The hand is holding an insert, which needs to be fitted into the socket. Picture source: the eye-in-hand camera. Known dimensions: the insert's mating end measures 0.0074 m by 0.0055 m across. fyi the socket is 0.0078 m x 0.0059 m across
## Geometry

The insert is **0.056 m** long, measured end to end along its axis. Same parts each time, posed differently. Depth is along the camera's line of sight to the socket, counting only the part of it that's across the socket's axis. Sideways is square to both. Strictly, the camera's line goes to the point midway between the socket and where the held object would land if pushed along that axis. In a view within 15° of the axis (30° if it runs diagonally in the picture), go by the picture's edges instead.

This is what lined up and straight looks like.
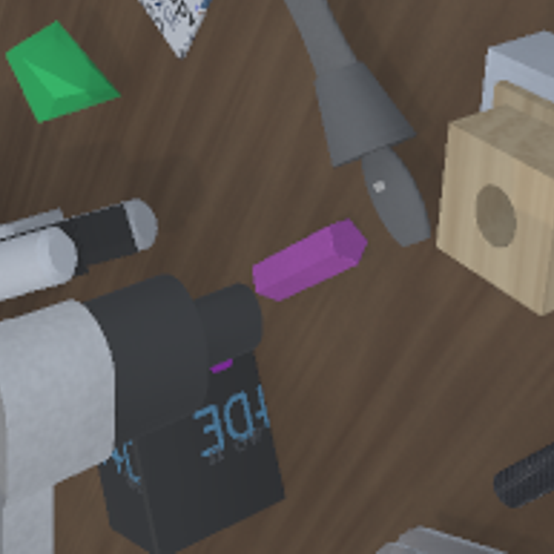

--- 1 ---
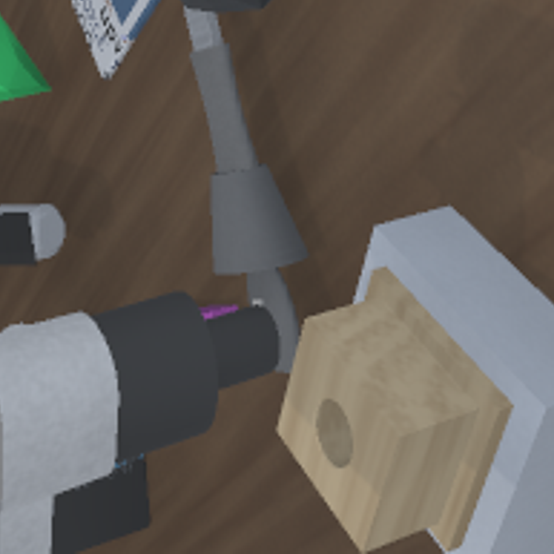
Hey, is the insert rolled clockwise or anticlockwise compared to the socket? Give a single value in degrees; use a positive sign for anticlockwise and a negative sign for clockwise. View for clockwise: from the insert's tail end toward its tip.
+8
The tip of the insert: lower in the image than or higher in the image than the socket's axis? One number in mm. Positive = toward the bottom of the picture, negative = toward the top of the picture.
-10
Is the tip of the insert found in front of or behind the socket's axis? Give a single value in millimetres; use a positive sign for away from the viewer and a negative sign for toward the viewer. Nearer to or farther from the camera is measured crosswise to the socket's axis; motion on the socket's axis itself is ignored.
-7

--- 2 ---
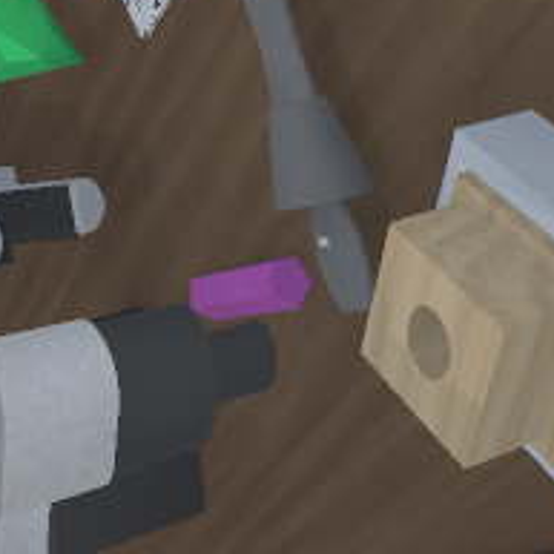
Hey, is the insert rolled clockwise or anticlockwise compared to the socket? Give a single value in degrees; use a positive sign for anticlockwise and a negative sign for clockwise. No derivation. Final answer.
+8
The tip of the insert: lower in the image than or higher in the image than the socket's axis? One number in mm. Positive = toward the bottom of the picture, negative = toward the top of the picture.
-4
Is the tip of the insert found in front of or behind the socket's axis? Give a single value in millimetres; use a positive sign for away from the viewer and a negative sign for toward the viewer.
+10
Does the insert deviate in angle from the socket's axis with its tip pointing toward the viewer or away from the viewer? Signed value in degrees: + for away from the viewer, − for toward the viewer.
+2

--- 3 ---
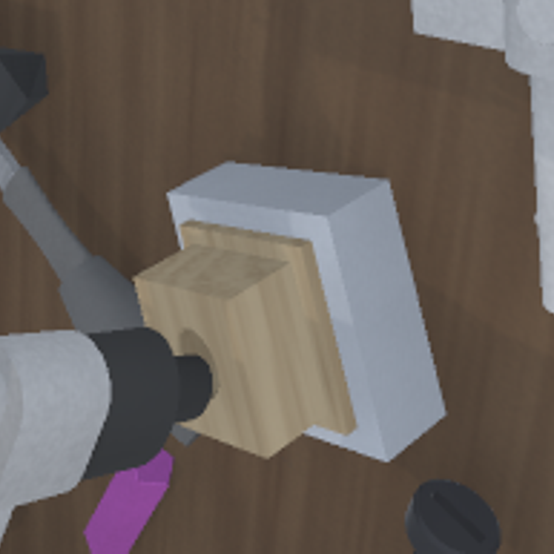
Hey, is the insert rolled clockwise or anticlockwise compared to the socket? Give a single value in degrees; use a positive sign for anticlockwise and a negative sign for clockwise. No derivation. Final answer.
-27
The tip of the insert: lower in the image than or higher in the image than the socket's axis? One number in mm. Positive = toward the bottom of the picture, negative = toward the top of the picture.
+2
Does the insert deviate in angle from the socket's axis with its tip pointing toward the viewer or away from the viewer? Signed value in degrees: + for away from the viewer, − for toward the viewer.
+17

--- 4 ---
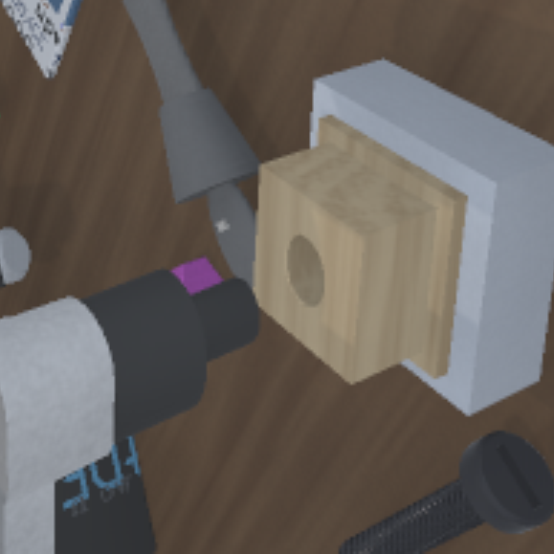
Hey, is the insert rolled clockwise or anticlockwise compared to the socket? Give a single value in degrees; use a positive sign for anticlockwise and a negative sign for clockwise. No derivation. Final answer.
0
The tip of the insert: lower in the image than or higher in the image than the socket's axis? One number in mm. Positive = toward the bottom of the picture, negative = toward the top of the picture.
+1
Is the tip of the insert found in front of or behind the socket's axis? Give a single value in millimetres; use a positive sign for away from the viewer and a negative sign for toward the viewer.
+3
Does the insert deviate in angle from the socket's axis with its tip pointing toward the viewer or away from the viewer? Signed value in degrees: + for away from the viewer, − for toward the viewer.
0

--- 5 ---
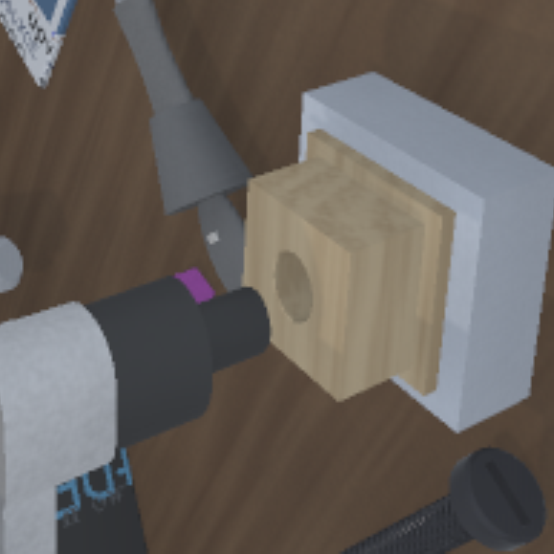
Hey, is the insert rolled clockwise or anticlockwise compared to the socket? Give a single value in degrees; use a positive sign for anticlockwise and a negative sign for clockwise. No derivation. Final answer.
0
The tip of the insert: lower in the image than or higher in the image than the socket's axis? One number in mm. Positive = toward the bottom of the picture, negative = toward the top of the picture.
+2
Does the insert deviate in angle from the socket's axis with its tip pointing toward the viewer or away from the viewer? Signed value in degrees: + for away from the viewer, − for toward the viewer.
-2

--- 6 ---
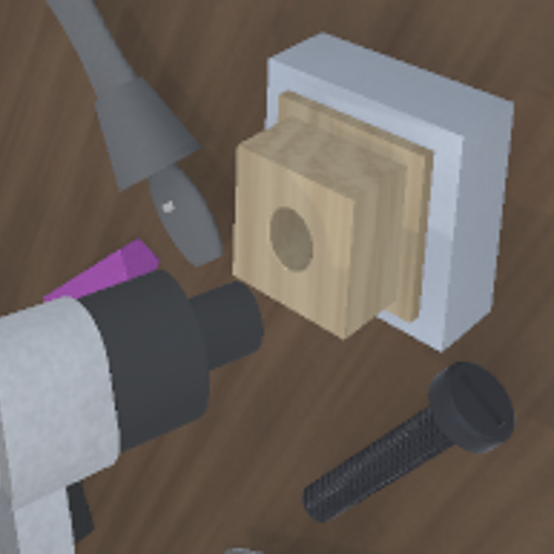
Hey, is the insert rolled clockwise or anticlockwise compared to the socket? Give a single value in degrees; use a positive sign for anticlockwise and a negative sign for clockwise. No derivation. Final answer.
+17
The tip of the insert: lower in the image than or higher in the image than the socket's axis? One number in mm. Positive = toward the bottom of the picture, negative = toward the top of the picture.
+4
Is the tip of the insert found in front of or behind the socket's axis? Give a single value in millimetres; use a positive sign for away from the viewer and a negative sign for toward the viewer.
-1
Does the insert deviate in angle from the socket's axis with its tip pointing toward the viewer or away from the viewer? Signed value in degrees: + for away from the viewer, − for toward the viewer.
-7

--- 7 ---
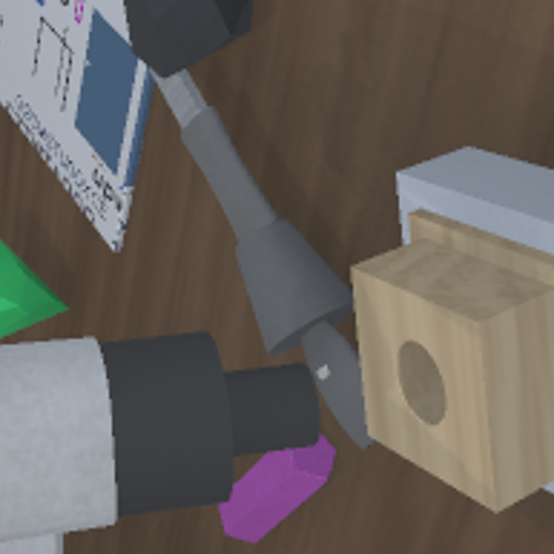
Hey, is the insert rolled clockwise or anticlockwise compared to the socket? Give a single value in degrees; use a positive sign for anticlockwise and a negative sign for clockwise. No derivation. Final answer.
+3
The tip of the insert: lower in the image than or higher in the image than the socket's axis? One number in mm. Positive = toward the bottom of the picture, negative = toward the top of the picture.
-2
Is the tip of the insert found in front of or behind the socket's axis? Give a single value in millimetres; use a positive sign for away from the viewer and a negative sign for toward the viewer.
+4
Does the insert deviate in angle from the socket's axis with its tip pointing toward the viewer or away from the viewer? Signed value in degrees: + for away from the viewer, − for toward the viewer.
-14
